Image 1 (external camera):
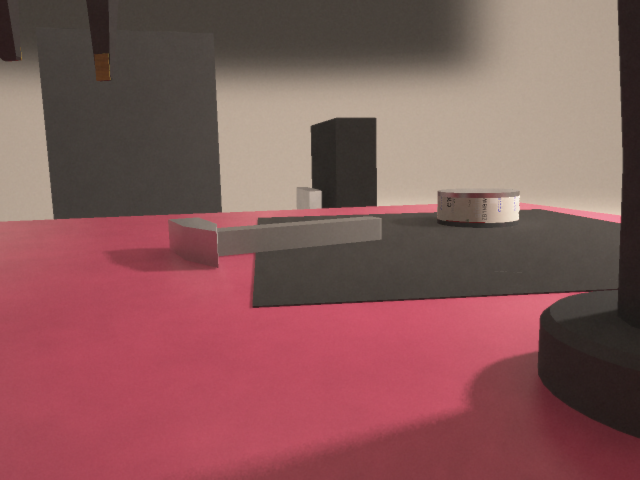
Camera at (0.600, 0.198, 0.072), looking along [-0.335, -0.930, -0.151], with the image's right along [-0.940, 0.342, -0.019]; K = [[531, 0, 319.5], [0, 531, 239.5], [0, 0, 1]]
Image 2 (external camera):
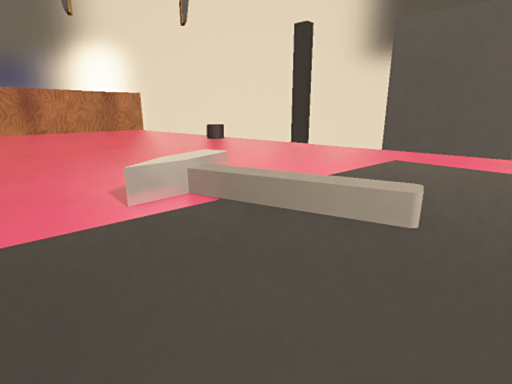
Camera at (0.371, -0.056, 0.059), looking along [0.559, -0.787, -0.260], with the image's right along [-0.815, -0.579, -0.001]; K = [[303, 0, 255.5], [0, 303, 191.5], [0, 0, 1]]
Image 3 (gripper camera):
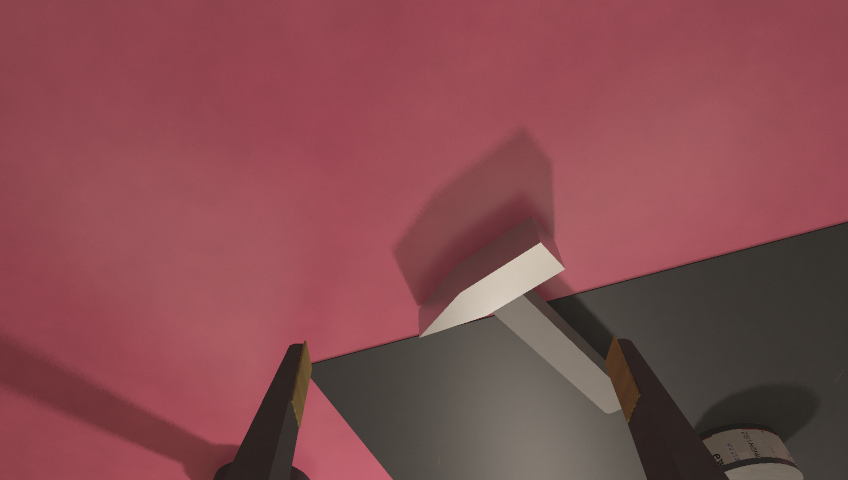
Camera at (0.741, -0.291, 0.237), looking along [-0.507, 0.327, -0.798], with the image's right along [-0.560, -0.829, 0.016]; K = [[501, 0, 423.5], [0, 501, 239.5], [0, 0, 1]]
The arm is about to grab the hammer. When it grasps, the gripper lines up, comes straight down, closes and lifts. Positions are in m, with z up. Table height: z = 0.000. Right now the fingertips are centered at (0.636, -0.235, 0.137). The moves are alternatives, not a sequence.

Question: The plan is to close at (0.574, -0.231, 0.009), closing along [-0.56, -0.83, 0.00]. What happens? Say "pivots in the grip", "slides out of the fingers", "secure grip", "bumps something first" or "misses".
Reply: slides out of the fingers

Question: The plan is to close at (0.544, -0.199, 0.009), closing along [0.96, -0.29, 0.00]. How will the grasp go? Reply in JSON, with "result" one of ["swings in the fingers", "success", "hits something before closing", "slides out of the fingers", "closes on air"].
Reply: {"result": "success"}

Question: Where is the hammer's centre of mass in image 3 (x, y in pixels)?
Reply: (499, 284)

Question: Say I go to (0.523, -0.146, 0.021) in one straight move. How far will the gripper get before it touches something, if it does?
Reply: All the way
